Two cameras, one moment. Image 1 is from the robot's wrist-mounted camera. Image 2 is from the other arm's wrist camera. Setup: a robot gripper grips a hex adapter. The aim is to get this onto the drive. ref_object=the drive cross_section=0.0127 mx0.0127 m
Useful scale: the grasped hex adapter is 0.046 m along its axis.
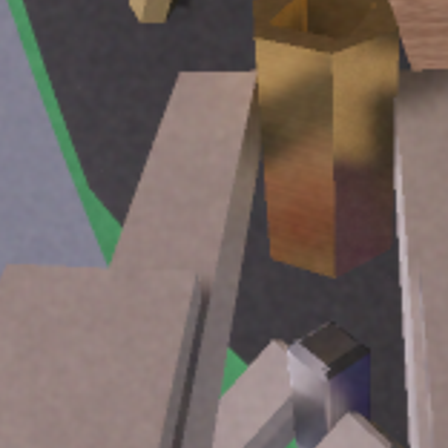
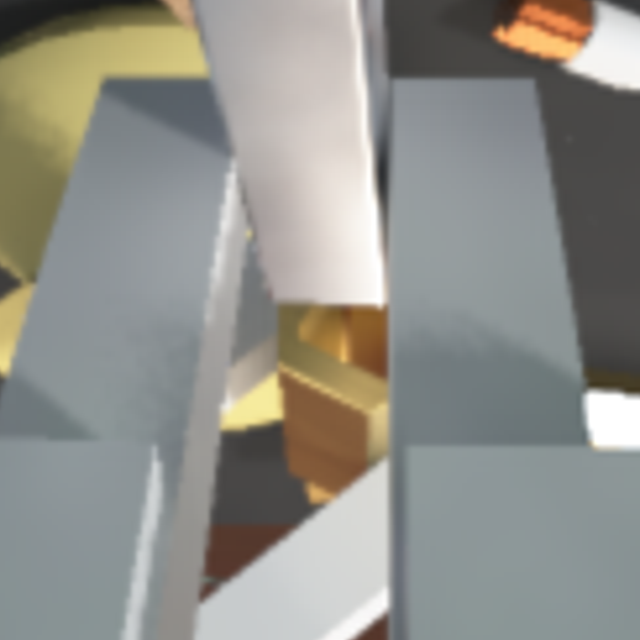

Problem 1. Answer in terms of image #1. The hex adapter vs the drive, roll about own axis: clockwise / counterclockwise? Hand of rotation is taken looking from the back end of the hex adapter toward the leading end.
counterclockwise

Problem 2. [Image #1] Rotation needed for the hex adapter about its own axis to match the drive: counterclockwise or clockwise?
clockwise

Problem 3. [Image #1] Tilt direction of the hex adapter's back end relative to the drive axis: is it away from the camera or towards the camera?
towards

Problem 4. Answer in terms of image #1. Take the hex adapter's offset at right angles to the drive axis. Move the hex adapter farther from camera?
No

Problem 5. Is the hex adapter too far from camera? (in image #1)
Yes
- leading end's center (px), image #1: (327, 231)
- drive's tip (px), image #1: (328, 343)
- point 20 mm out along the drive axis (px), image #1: (325, 271)
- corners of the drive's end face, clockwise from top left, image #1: (292, 342), (330, 318), (364, 344), (325, 370)
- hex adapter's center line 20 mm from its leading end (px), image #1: (325, 146)
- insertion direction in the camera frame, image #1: [0.01, 0.88, 0.48]
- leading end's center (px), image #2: (366, 315)
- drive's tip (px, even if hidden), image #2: (332, 254)
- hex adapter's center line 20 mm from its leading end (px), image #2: (364, 371)
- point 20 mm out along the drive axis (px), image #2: (342, 319)
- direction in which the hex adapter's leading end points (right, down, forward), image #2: [0.03, -0.49, -0.87]
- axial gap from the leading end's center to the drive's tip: 27 mm
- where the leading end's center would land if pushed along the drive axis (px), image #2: (357, 229)
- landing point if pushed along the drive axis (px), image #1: (331, 330)
